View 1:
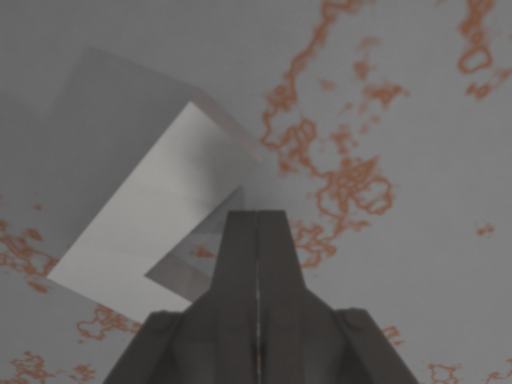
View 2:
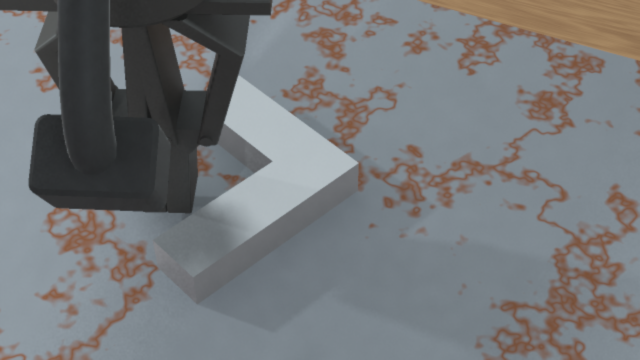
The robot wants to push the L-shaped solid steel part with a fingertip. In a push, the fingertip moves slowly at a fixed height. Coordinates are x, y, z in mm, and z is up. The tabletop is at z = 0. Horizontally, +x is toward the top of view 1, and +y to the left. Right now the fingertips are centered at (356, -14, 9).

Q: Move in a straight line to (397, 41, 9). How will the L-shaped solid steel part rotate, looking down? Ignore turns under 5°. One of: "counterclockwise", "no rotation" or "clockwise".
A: counterclockwise

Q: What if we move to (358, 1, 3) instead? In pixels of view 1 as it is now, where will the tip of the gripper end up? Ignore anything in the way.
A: (218, 223)

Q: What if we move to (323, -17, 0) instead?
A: (264, 279)

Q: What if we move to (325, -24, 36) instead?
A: (287, 355)
